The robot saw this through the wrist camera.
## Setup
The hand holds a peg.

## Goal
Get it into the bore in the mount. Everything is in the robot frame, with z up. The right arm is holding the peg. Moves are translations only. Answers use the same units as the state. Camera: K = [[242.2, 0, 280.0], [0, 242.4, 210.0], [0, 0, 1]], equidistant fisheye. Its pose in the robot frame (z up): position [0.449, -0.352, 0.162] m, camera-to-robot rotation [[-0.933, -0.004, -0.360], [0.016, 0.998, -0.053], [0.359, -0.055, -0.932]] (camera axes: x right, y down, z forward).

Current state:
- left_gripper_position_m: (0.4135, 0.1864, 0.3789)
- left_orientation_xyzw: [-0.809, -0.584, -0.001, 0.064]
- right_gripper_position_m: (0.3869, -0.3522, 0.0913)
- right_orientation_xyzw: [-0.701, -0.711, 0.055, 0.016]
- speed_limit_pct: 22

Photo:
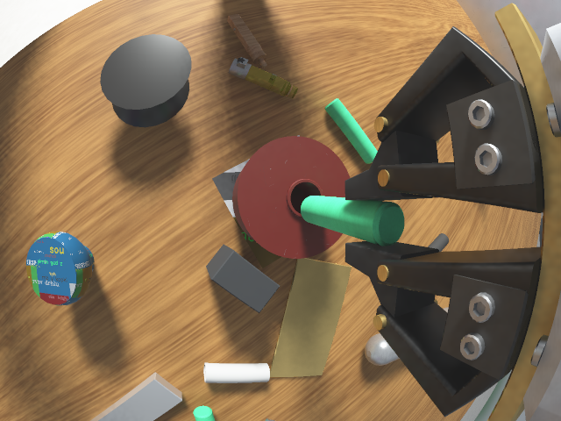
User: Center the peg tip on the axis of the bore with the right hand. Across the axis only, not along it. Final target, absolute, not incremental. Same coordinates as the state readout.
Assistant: (0.3901, -0.3581, 0.0913)
